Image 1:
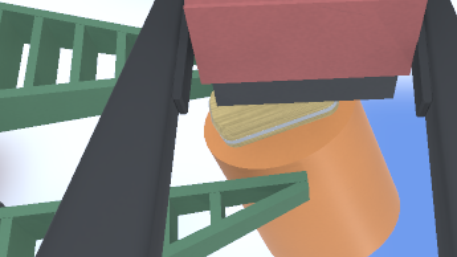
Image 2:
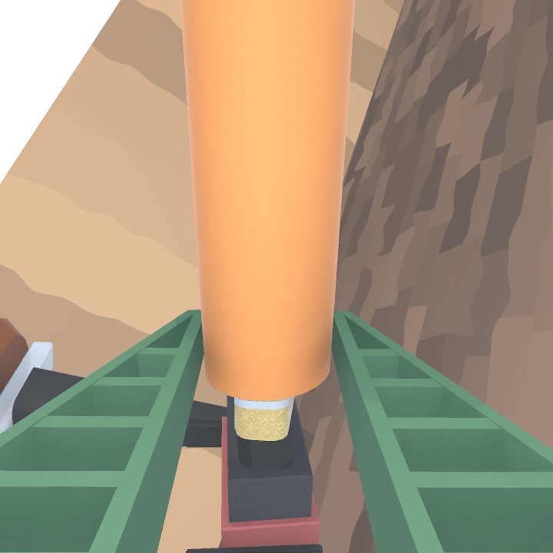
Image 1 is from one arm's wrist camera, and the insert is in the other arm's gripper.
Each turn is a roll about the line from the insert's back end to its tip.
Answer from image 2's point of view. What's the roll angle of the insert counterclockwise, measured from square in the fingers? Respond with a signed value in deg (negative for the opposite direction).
-7
